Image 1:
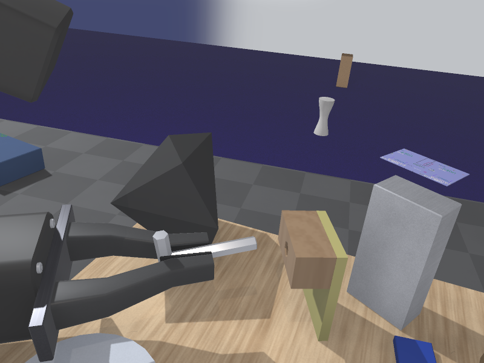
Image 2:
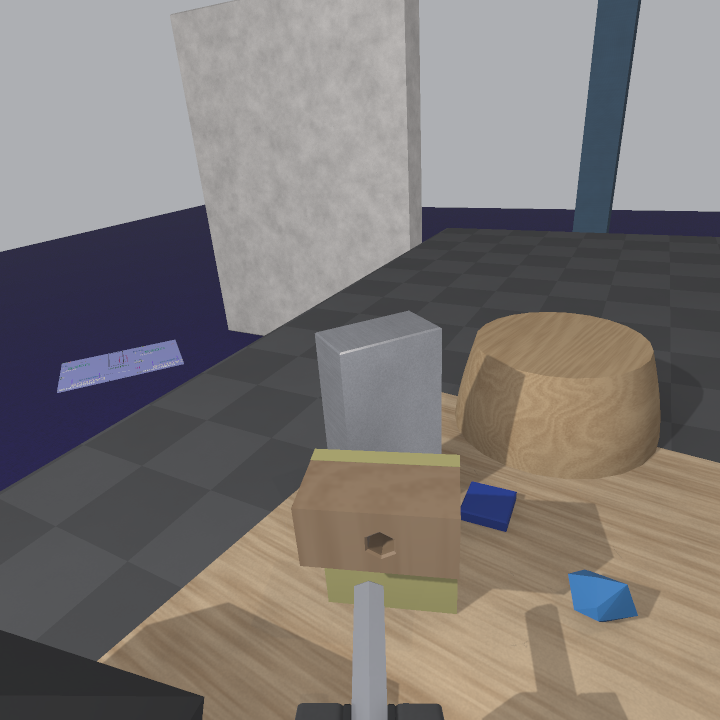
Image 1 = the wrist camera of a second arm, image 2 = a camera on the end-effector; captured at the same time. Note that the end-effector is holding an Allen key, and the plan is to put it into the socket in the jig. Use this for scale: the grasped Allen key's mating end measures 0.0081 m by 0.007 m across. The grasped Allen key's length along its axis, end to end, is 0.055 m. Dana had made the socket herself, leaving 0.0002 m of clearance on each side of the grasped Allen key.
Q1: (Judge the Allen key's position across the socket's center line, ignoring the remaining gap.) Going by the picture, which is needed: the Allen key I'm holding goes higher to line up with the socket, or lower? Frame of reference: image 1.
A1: lower
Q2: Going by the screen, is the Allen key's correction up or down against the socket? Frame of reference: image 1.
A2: The correction is down on the screen.
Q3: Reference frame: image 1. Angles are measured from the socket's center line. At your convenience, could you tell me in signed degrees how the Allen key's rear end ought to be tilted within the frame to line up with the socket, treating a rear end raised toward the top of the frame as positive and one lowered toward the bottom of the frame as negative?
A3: +11°
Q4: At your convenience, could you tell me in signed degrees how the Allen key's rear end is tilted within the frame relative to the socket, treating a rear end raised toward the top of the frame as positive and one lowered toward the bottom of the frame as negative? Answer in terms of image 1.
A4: -11°
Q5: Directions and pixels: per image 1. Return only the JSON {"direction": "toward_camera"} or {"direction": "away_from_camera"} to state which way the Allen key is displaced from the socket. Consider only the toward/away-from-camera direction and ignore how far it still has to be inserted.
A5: {"direction": "toward_camera"}
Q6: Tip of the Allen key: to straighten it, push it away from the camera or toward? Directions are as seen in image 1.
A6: Toward
